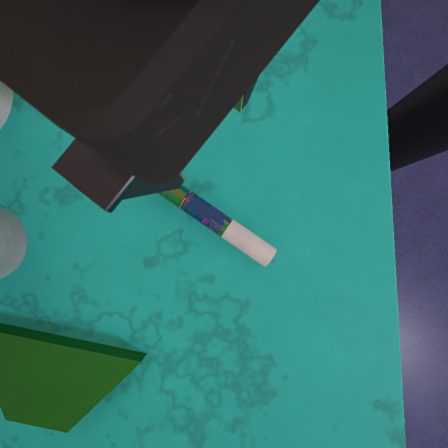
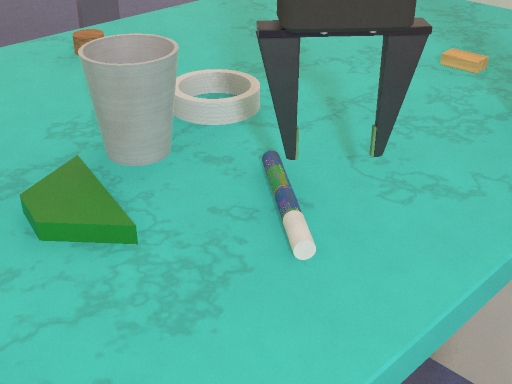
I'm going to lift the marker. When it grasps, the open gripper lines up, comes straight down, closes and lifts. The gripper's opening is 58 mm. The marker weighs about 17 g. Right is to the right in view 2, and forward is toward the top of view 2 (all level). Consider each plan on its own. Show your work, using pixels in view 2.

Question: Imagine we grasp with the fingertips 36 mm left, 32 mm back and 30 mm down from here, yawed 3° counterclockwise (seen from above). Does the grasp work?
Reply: Open fingertips: (251, 213) and (325, 208)
Their height above the table: 6 mm
Way in: clear.
The fingers overlap it by 10 mm from their tips.
Width at the pads: 15 mm
Once gripped, the pads press on it head-on.
Weight: about 17 g
Center of mass: (285, 199), 14 mm horizontally from the middle of where it's gripped
The pads can hold that.
Answer: Yes

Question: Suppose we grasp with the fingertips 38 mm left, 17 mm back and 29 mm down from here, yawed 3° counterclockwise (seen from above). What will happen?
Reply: Open fingertips: (249, 202) and (321, 196)
Their height above the table: 7 mm
Way in: clear.
The fingers overlap it by 9 mm from their tips.
Width at the pads: 15 mm
Once gripped, the pads press on it head-on.
Weight: about 17 g
Center of mass: (285, 199), 2 mm horizontally from the middle of where it's gripped
The pads can hold that.
Answer: It's held firmly, and lifts cleanly.

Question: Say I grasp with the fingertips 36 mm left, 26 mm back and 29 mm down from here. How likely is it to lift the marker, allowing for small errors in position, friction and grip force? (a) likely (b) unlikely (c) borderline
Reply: Open fingertips: (252, 207) and (326, 204)
Their height above the table: 6 mm
Way in: clear.
The fingers overlap it by 10 mm from their tips.
Width at the pads: 15 mm
Once gripped, the pads press on it head-on.
Weight: about 17 g
Center of mass: (285, 199), 8 mm horizontally from the middle of where it's gripped
The pads can hold that.
Answer: a
